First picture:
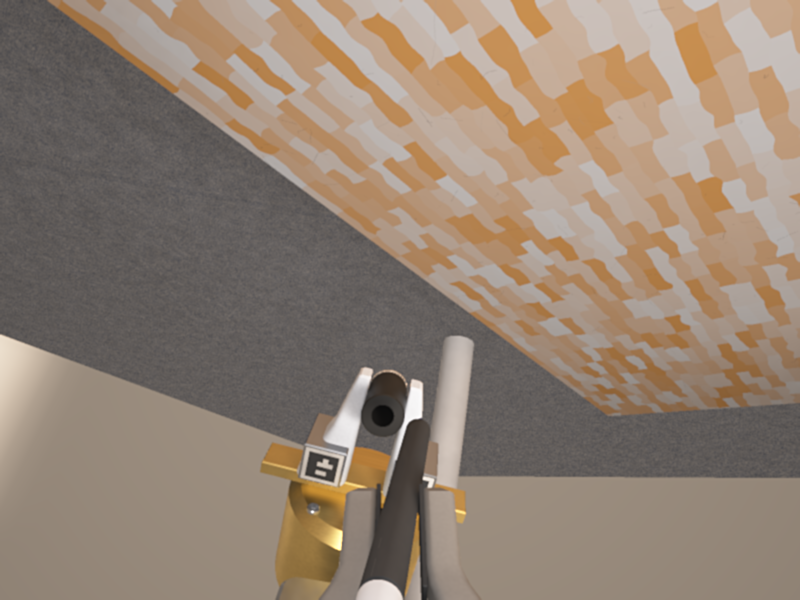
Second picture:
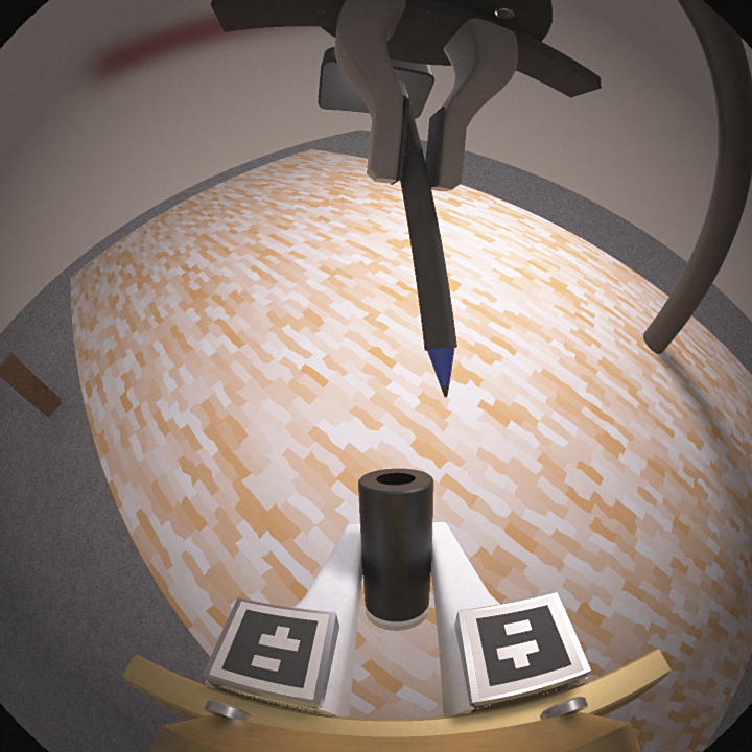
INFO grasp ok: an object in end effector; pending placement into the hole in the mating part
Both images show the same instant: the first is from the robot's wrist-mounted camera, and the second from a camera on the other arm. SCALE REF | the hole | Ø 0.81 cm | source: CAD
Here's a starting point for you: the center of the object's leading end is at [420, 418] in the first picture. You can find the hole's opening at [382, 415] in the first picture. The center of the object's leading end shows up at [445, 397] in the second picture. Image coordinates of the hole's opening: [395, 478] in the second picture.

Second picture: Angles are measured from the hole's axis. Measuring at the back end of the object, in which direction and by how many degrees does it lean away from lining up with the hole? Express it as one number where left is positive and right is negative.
+4°
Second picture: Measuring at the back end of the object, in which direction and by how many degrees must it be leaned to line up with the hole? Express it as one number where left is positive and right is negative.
-4°
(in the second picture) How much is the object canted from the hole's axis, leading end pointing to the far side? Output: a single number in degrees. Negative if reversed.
+2
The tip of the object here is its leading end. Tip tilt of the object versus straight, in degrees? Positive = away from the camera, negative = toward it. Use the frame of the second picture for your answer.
+2°
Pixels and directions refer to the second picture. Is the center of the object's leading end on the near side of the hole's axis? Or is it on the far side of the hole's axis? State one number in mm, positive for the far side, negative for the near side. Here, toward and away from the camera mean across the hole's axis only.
+8.6
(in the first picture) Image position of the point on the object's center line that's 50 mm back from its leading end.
[404, 490]
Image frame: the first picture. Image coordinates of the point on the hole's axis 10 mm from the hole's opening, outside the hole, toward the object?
[380, 425]
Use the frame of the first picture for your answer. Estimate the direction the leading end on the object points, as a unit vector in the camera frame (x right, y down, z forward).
[0.11, -0.11, 0.99]
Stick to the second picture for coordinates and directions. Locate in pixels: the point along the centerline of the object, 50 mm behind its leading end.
[417, 195]
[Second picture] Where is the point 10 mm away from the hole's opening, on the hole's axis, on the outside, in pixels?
[394, 431]
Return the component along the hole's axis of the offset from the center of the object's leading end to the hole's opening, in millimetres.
16.1 mm
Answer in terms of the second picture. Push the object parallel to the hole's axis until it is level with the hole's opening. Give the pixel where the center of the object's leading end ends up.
[446, 466]
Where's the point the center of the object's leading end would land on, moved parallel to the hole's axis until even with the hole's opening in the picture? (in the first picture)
[420, 403]
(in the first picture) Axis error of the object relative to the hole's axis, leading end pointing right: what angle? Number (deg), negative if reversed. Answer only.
+4
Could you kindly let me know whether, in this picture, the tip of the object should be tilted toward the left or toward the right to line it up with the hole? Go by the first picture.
The tip should be tilted toward the left.
